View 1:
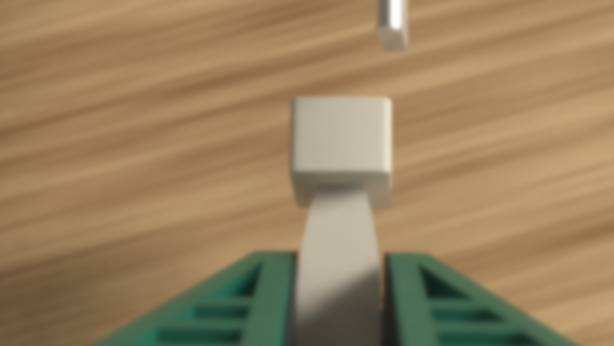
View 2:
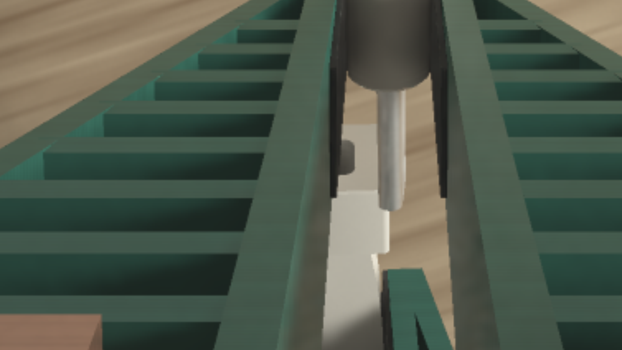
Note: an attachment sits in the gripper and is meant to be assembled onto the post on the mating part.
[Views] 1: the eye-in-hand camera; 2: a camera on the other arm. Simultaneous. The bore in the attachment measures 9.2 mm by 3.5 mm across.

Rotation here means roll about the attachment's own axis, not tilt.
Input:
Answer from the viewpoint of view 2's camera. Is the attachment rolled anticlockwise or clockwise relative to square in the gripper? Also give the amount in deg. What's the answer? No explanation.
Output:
Clockwise, 2 degrees

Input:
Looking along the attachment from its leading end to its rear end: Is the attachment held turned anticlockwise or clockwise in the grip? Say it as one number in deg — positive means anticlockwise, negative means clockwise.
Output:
-2
